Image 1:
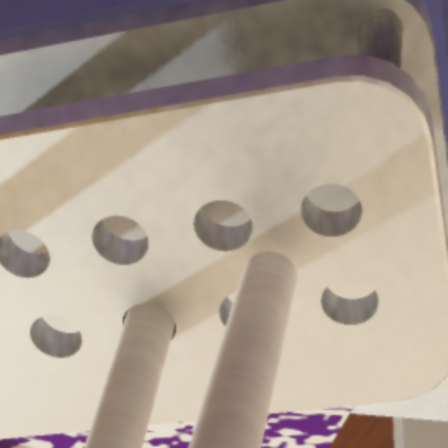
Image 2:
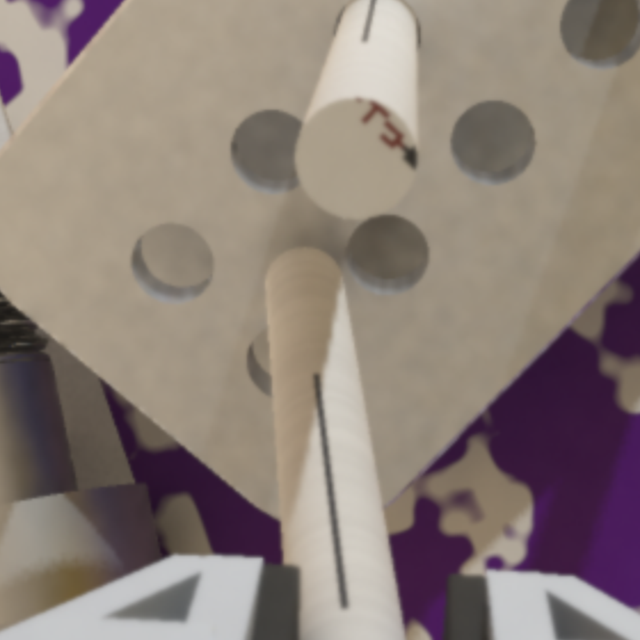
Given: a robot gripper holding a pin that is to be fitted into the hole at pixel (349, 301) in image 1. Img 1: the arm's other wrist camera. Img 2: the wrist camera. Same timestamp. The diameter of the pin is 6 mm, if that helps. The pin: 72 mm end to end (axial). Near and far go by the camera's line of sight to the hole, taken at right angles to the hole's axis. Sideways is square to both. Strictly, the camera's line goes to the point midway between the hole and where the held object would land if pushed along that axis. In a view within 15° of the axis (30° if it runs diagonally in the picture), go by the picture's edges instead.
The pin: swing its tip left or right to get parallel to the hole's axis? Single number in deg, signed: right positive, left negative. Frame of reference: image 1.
-2
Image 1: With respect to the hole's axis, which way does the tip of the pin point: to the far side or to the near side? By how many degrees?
9° to the far side
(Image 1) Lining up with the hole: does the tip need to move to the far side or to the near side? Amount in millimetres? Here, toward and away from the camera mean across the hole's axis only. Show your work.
Image 1: tip at [270, 276], hole at [349, 301]
Image 2: tip at [304, 283], hole at [172, 263]
Let g be the gap along the axis, d the offset away from image 1's camera, and s the offset to the right in image 1
s ≈ -9.2 mm
In image 1 it looks -2.1 mm out along the axis: 0.59 g + 0.81 d + 0.05 s = -2.1
In image 2 it looks 9.5 mm across the axis (right is positive): -0.87 d - 0.49 s = 9.5
Solving: g = 5.1 mm, d = -5.7 mm
So: 5.7 mm to the far side
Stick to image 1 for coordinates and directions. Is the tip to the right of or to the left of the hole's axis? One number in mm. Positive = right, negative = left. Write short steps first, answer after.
Tip at [270, 276], hole at [349, 301]
Gap along the axis ≈ 5.1 mm
Pushed straight in, it lands at [274, 250]
Its miss has a component of 81.2 px left
Scale that way ≈ 8.87 px/mm
Offset = 81.2 / 8.87 = 9.2 mm
So: -9.2
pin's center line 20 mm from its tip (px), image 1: [245, 368]
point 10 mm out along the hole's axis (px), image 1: [344, 356]
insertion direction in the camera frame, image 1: [0.15, -0.67, 0.73]
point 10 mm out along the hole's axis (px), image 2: [154, 297]
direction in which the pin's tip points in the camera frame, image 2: [-0.09, -0.46, 0.89]
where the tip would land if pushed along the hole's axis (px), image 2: [308, 267]
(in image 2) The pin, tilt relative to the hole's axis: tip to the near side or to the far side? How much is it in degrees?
4° to the near side
